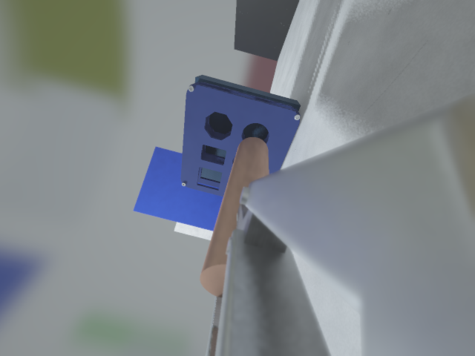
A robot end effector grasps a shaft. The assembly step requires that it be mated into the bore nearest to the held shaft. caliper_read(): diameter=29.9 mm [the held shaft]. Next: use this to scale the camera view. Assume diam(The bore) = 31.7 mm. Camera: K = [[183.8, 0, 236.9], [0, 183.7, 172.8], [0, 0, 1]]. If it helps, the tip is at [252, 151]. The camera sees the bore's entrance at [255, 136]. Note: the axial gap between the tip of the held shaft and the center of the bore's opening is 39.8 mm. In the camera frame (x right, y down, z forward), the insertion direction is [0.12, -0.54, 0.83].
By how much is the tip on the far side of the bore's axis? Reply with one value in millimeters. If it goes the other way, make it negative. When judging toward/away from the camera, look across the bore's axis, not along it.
-0.1
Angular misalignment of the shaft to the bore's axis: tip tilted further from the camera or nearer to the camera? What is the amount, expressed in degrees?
0 degrees
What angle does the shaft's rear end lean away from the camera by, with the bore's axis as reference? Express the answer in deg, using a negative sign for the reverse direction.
0
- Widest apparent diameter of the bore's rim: 27 px
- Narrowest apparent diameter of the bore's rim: 26 px
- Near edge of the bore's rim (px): [256, 123]
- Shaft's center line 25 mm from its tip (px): [251, 164]
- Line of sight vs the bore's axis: 22 degrees
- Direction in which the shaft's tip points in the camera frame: [0.13, -0.54, 0.83]
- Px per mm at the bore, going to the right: 0.9
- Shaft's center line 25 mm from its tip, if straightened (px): [251, 164]
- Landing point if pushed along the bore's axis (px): [254, 136]
